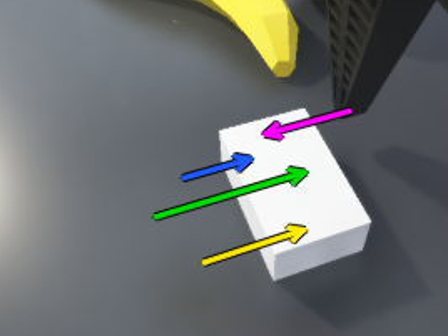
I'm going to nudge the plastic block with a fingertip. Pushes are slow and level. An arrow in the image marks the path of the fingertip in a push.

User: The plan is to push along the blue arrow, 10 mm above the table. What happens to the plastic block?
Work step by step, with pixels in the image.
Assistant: The push goes from (183, 177) to (249, 159).
In the image, it goes mostly right.
The center of mass is at (289, 189).
The push's line passes above the center of mass.
Pushing right, above the center of mass, turns it clockwise.
Answer: It slides, and turns clockwise by about 20° (seen from above).
